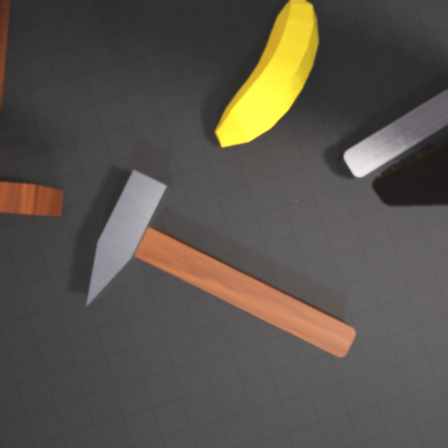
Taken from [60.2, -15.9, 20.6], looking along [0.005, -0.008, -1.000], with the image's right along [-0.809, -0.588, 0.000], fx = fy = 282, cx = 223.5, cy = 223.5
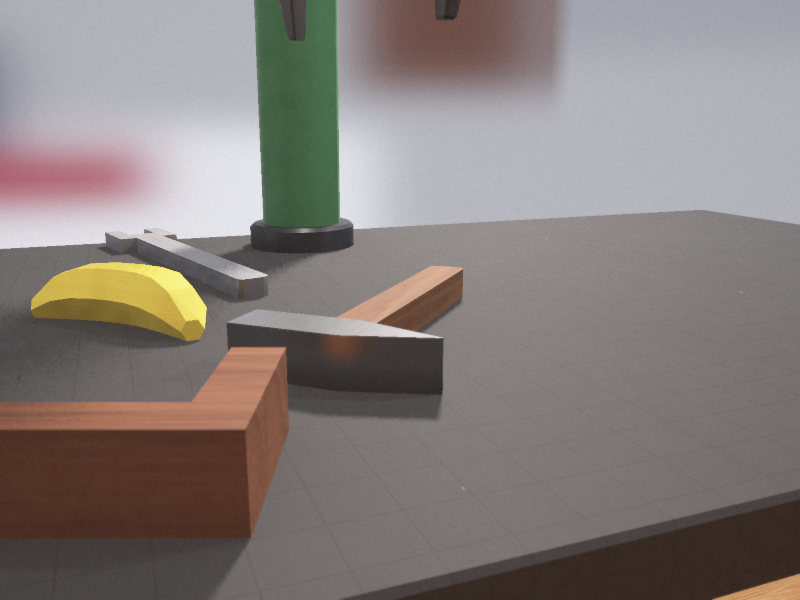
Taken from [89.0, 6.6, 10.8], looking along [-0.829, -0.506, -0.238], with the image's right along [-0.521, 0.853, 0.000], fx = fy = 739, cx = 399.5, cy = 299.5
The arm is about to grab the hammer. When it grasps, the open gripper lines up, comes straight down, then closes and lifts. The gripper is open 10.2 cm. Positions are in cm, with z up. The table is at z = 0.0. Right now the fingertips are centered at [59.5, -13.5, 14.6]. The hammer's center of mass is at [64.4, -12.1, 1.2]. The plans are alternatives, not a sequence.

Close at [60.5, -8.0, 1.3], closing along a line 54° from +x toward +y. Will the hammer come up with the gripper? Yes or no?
No

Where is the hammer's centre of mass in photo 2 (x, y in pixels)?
[328, 345]

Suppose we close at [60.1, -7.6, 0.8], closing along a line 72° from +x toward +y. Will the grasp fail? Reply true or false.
true

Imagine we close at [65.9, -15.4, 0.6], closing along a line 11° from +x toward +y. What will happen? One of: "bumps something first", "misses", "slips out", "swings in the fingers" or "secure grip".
secure grip

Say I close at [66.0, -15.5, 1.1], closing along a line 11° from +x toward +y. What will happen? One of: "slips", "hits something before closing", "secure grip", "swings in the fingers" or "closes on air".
secure grip
